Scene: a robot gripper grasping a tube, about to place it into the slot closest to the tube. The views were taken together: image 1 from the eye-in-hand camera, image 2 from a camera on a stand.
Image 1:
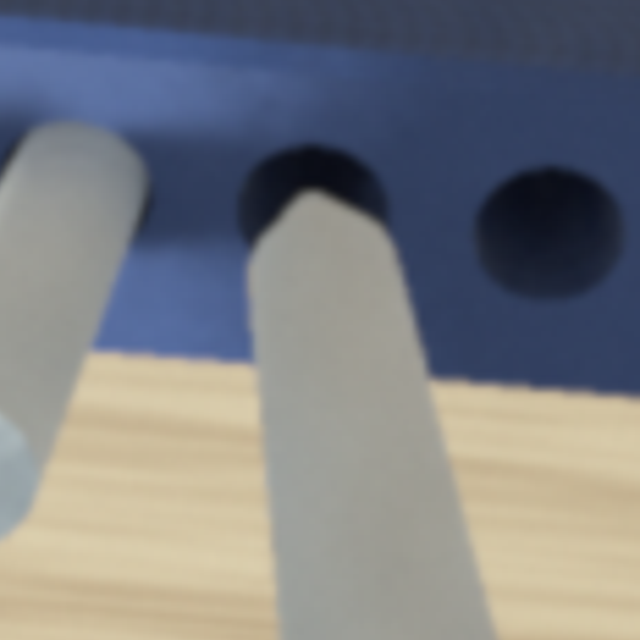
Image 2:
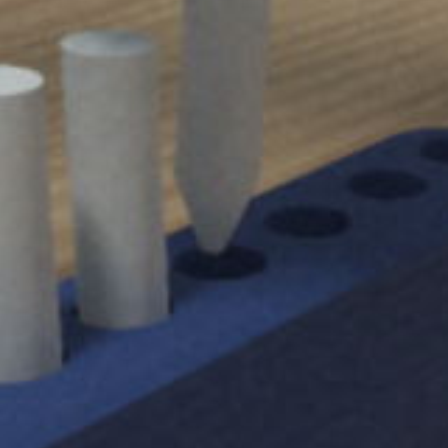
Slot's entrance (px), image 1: (313, 213)
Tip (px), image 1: (311, 208)
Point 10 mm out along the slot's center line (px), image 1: (303, 283)
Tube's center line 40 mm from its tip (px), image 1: (379, 591)
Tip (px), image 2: (212, 250)
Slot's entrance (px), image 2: (220, 262)
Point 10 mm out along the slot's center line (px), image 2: (218, 188)
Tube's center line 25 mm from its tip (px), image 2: (224, 55)
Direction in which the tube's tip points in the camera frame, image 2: [-0.14, 0.94, 0.31]
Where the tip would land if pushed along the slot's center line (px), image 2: (212, 260)
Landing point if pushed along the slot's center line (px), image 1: (313, 199)
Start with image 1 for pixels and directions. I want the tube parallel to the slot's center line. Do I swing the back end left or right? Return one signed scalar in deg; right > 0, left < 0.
-8.9
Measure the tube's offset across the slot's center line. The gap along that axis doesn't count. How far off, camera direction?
1.2 mm too close to the camera.
